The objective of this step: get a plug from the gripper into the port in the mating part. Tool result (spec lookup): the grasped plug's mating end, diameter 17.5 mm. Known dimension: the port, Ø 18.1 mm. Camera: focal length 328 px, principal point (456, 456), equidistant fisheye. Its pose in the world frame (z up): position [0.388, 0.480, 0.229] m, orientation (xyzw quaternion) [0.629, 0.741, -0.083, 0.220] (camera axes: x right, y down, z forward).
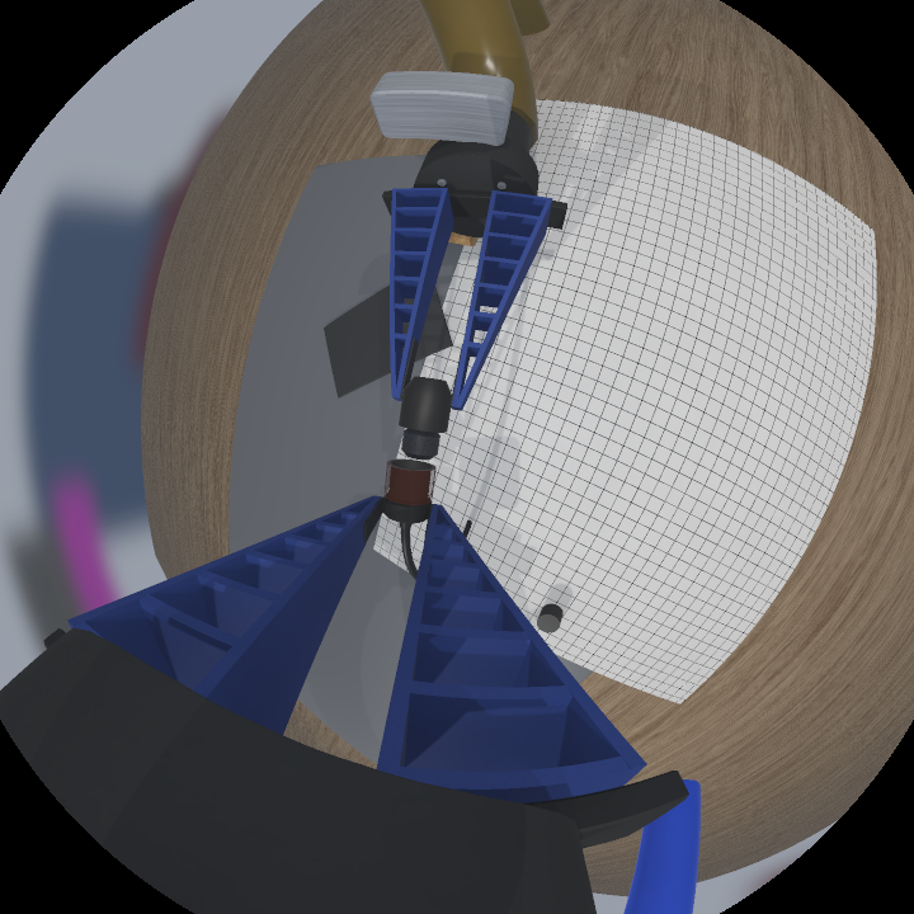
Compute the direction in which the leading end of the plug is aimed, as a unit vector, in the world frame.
[1.00, -0.03, 0.05]
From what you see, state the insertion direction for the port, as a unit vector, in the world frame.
[1.00, 0.00, 0.05]
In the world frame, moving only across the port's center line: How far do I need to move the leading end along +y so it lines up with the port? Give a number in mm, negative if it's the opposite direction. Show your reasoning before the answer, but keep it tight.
Move right ≈ -2.9 mm, along [0.03, 0.86, -0.52]
Move farther from the camera ≈ -11.2 mm, along [0.05, -0.52, -0.85]
y: -2.9 × 0.86 + -11.2 × -0.52 = 3.3 mm
Answer: 3.3
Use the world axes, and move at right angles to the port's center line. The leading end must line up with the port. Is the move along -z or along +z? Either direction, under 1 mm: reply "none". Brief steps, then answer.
Move right ≈ -2.9 mm, along [0.03, 0.86, -0.52]
Move farther from the camera ≈ -11.2 mm, along [0.05, -0.52, -0.85]
z: -2.9 × -0.52 + -11.2 × -0.85 = 11.0 mm
Answer: +z
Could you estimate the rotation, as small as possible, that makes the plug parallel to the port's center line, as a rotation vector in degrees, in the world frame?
[0, 0, 2]
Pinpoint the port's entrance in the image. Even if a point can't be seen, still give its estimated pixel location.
(411, 464)
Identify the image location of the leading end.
(418, 456)
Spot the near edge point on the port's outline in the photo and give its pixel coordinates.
(410, 469)
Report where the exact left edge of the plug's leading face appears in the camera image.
(406, 455)
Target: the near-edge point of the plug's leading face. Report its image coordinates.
(418, 459)
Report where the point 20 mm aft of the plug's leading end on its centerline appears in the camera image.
(424, 415)
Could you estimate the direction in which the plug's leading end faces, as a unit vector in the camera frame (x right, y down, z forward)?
[-0.16, 0.97, 0.19]
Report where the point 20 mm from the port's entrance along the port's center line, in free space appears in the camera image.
(416, 419)
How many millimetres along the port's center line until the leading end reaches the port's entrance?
1.8 mm
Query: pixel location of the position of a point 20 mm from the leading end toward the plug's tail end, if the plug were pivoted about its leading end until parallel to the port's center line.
(423, 415)
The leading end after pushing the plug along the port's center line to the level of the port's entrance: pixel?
(418, 460)
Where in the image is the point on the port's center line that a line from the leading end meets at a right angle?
(412, 460)
